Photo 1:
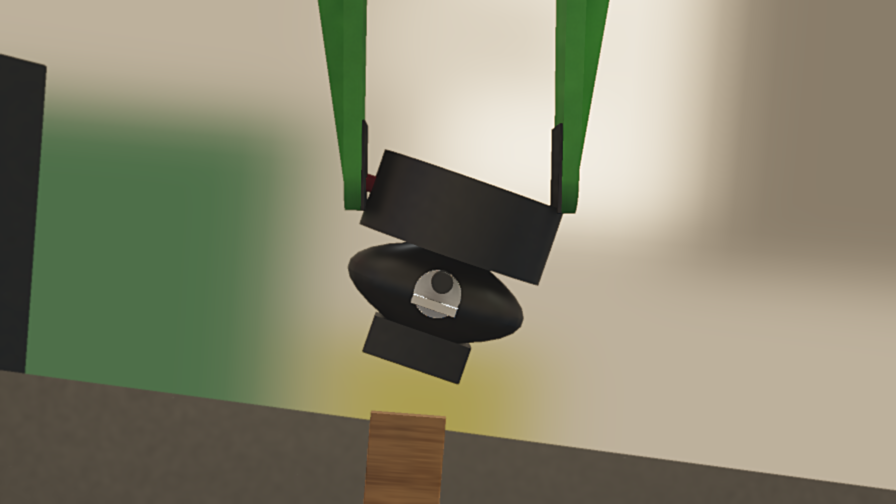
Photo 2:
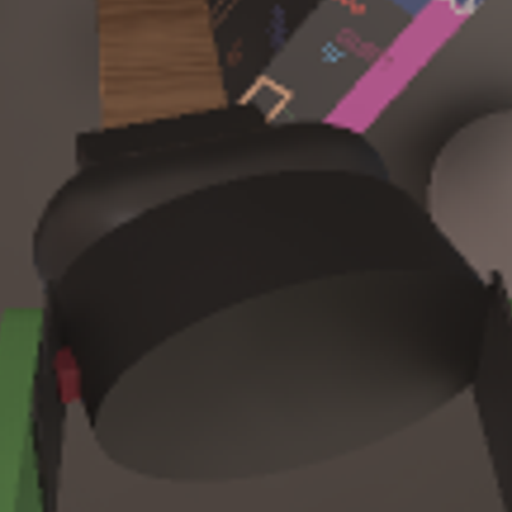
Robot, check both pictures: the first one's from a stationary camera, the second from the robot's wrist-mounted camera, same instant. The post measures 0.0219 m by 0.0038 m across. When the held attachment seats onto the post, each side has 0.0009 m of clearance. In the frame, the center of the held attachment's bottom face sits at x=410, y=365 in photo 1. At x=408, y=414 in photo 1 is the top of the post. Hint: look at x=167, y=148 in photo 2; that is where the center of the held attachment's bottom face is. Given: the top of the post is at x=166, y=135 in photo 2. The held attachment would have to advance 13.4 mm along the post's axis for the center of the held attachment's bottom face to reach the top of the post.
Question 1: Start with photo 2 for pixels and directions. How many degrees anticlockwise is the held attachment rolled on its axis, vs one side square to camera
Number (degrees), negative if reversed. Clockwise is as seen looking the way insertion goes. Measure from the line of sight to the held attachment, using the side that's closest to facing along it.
-25

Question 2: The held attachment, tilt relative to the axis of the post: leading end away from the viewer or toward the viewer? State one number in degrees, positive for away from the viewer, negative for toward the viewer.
-2

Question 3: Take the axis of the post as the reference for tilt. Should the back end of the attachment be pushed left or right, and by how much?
Left, 14°

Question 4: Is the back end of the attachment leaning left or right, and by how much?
Right, 14°

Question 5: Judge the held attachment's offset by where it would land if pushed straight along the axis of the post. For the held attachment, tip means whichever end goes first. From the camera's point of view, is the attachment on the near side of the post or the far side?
The near side.
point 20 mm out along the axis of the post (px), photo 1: x=414, y=345
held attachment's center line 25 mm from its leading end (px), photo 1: x=438, y=285
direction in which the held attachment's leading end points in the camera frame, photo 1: [-0.33, 0.94, 0.03]
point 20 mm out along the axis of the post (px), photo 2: x=174, y=200
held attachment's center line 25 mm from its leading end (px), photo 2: x=220, y=235
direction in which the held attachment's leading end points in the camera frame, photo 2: [-0.31, -0.62, 0.72]
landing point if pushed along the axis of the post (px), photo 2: x=162, y=107
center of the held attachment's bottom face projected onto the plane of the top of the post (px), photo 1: x=406, y=410

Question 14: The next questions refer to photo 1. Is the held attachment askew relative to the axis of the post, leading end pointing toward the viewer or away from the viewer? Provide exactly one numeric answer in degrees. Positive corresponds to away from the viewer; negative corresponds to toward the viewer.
1

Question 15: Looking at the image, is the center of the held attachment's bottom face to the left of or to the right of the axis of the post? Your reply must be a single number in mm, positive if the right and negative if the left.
-0.6

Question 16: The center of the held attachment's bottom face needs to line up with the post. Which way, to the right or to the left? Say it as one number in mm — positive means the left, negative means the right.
-0.6

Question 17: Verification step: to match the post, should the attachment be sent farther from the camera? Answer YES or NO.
NO
